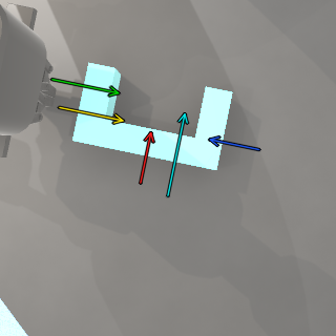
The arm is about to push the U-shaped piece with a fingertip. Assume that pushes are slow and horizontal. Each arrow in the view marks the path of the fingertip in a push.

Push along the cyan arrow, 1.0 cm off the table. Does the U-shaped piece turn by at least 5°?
Yes.
